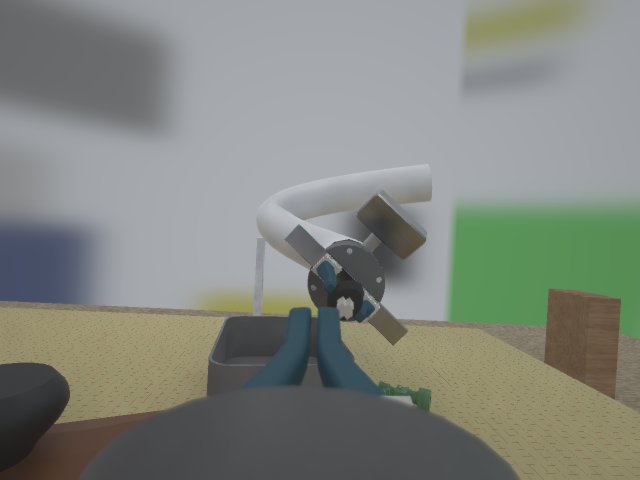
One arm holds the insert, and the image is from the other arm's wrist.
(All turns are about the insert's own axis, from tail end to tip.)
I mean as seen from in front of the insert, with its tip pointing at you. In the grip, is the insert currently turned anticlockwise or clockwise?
clockwise
